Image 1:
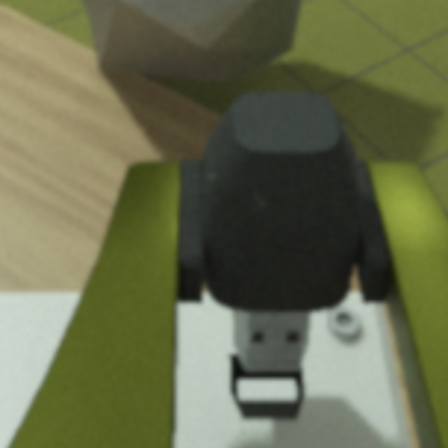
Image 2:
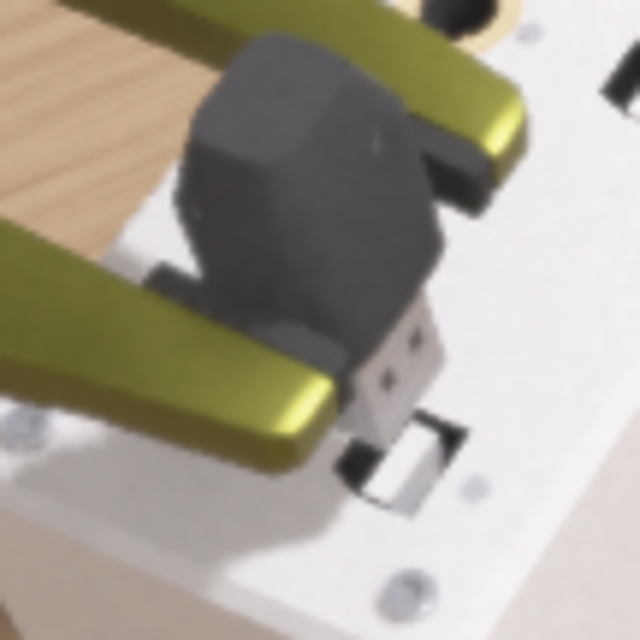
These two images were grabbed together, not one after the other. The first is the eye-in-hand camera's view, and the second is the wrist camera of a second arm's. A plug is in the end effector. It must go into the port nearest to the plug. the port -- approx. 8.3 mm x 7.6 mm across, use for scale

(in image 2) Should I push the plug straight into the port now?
Yes. It's lined up and straight, so push it straight in.
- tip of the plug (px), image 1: (270, 339)
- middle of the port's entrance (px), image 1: (267, 385)
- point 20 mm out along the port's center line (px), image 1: (274, 264)
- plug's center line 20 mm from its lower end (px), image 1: (279, 208)
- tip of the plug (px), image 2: (373, 389)
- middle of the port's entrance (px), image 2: (397, 456)
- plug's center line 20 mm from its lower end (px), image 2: (309, 210)
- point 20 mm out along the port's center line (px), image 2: (338, 287)
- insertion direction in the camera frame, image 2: [0.10, 0.58, 0.81]
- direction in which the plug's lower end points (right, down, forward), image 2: [0.10, 0.58, 0.81]
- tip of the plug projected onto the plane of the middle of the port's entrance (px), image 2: (396, 455)
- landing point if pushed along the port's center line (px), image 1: (267, 386)
